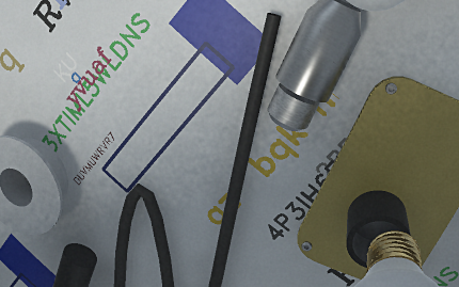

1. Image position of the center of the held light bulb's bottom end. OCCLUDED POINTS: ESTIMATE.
(393, 251)
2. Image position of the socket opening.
(378, 243)
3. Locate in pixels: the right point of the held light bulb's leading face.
(417, 249)
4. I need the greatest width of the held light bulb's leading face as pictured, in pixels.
48 px
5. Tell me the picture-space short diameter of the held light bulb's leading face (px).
39 px
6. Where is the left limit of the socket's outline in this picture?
(352, 245)
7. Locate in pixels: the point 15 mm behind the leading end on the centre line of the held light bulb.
(394, 277)
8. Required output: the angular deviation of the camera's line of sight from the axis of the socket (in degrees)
30.8 degrees
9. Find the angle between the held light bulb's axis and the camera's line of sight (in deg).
31.7 degrees
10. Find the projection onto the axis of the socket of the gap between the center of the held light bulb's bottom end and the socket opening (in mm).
8.5 mm
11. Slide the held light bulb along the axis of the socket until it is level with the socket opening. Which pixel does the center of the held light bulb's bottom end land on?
(392, 238)
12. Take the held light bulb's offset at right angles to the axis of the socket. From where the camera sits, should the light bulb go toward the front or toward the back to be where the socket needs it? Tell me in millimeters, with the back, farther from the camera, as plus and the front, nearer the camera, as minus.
+1.3 mm
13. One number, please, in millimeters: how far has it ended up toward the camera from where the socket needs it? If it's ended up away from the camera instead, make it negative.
+1.3 mm
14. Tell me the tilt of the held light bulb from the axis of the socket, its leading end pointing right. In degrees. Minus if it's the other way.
2.5
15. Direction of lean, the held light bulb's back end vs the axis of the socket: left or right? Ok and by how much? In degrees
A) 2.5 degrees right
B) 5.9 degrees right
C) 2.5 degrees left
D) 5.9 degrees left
C
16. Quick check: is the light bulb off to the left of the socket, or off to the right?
It's off to the right.
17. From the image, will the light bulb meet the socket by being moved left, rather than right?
Yes
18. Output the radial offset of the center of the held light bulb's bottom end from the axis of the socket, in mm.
4.7 mm
